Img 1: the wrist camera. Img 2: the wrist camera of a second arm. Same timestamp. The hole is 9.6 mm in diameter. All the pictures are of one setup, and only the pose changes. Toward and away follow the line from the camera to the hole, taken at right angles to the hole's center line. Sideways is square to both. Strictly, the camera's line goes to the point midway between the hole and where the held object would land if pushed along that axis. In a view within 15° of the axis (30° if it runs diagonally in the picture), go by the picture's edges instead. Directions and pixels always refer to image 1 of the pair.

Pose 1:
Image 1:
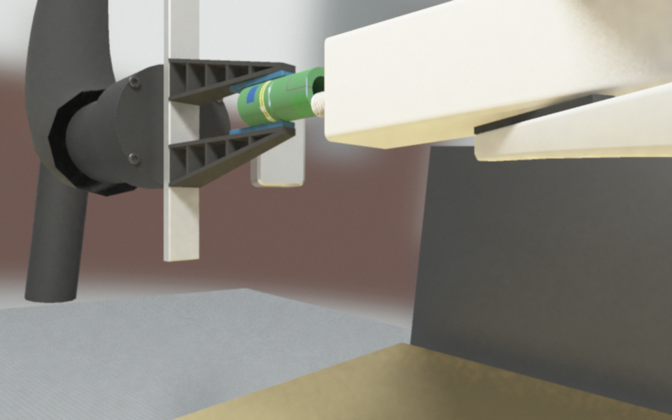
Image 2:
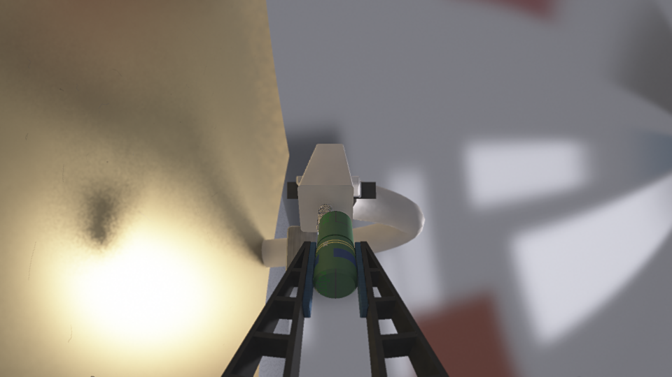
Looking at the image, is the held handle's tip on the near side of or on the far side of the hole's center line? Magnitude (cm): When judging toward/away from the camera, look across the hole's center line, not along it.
Near side, 0.32 cm
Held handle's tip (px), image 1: (319, 105)
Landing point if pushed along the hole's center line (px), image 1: (319, 105)
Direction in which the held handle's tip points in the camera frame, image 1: [-0.72, 0.00, 0.70]

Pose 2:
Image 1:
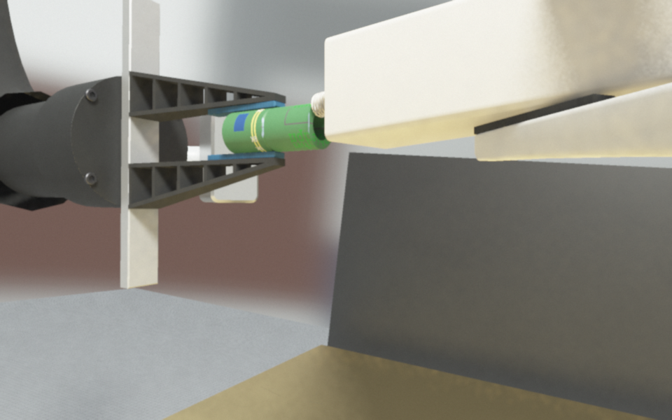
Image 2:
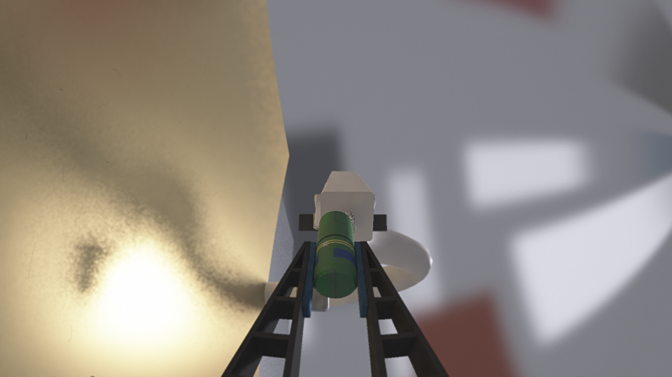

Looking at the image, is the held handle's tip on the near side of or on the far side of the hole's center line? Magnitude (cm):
Near side, 0.19 cm
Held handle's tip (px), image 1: (319, 105)
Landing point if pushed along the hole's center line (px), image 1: (315, 105)
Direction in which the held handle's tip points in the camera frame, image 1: [-0.72, 0.00, 0.70]

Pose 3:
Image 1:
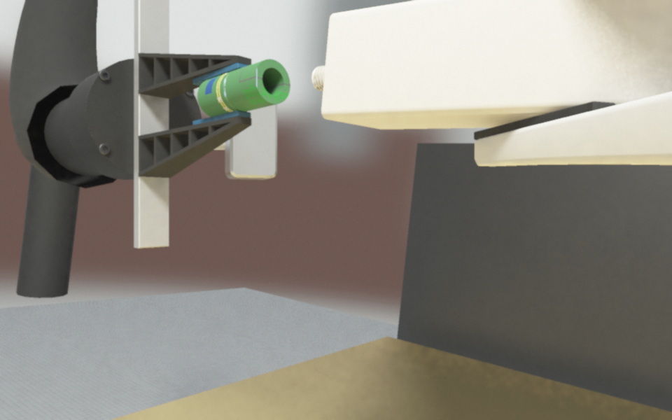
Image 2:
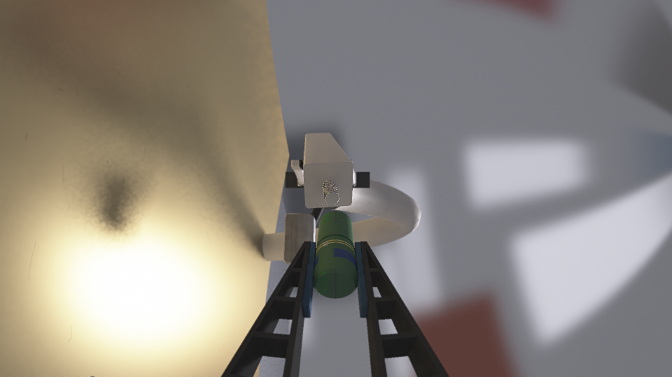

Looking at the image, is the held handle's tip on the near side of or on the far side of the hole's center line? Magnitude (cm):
Far side, 0.30 cm
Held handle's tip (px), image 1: (320, 78)
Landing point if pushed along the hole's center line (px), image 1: (282, 89)
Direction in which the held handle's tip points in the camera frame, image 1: [-0.71, -0.13, 0.69]

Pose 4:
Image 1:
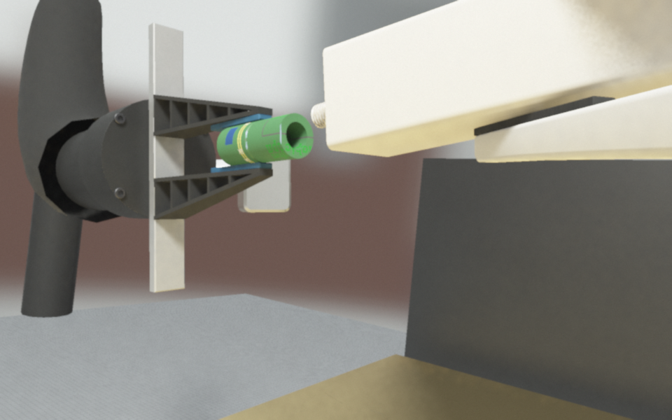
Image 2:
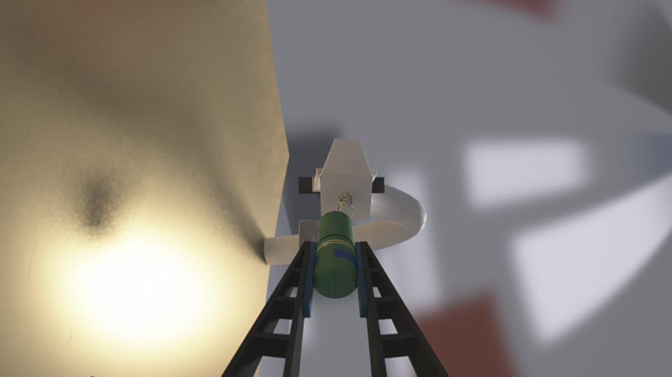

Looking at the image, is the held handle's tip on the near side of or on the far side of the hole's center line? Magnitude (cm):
Far side, 0.16 cm
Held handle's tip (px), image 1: (319, 116)
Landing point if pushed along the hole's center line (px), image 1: (297, 121)
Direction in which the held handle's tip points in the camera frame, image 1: [-0.72, 0.06, 0.70]
